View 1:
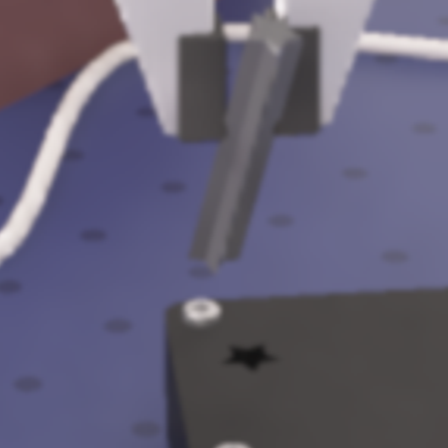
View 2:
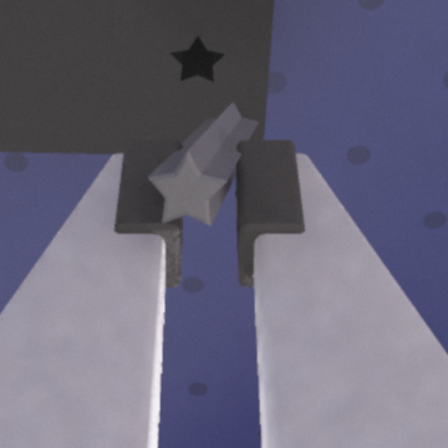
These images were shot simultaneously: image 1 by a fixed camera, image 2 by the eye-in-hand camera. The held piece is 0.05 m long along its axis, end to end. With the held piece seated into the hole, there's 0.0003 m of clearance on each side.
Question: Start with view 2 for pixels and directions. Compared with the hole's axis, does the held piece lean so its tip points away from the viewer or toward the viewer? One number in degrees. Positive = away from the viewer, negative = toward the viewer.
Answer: 27
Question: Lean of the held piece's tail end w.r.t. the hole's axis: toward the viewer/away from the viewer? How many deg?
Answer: Toward, 27°
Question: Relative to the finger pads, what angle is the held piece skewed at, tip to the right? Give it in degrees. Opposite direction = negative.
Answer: 6
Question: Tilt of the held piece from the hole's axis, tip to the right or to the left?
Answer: Right
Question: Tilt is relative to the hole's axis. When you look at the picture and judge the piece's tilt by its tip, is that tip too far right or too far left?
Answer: The tip is too far right.
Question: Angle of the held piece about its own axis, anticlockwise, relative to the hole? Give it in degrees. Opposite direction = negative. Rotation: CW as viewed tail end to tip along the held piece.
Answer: 2
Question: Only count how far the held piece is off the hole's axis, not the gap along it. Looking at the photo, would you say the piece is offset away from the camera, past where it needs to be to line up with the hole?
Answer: Yes
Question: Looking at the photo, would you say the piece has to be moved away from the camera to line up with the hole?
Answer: No
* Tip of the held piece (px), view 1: (212, 253)
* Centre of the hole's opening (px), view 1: (249, 356)
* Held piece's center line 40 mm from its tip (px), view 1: (260, 78)
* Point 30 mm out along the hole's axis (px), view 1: (249, 174)
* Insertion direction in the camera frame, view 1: [0.05, 0.90, 0.43]
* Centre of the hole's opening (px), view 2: (197, 61)
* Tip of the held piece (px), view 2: (232, 128)
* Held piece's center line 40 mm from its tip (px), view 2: (199, 175)
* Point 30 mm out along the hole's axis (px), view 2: (195, 174)
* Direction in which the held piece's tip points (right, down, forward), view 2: [0.11, -0.19, 0.98]
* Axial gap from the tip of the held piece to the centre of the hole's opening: 17 mm
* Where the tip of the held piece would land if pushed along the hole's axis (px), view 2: (230, 70)
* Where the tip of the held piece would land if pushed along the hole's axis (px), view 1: (213, 354)
